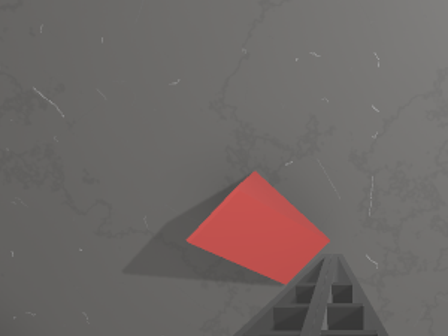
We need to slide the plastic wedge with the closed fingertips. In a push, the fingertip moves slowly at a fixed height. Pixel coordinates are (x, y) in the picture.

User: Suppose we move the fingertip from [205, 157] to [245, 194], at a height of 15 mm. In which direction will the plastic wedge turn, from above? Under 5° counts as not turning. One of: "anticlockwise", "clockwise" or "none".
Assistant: clockwise
